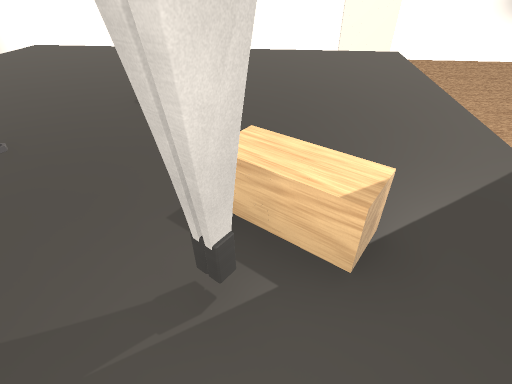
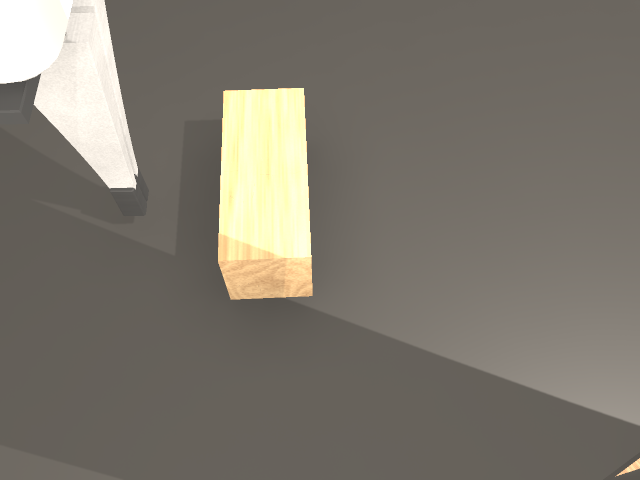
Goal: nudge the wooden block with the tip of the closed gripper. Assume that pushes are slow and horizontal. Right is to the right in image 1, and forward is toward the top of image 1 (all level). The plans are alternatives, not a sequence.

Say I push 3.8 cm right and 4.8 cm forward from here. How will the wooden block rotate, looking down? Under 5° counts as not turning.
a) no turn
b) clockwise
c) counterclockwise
a

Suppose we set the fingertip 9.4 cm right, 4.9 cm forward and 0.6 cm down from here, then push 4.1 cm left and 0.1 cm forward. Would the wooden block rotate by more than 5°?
Yes.

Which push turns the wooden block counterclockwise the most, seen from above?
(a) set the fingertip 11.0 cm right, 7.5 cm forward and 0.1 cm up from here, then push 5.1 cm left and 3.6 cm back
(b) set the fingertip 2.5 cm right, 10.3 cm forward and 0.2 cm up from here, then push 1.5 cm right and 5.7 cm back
(b)

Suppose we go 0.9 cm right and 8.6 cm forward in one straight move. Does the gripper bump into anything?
Yes

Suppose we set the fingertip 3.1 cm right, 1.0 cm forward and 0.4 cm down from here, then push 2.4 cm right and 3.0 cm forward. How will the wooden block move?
It slides, and turns counterclockwise by about 25° (seen from above).

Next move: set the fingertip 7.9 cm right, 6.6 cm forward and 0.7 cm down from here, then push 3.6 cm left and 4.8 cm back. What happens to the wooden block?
It slides, and turns clockwise by about 50° (seen from above).

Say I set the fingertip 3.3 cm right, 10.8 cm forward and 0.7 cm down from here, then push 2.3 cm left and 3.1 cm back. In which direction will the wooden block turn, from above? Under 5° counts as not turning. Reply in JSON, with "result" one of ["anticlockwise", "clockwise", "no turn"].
{"result": "anticlockwise"}

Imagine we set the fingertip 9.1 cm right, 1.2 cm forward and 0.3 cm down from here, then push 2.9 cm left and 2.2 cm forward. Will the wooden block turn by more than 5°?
No

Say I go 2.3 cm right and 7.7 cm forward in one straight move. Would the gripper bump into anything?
Yes

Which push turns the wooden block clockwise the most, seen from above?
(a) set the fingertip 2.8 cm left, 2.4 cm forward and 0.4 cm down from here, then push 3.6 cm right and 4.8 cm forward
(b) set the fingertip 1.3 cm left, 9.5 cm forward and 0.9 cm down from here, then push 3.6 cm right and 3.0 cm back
(a)

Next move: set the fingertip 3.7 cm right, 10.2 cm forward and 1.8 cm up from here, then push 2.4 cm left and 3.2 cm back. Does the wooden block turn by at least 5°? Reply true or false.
true

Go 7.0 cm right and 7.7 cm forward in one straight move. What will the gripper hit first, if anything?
The wooden block
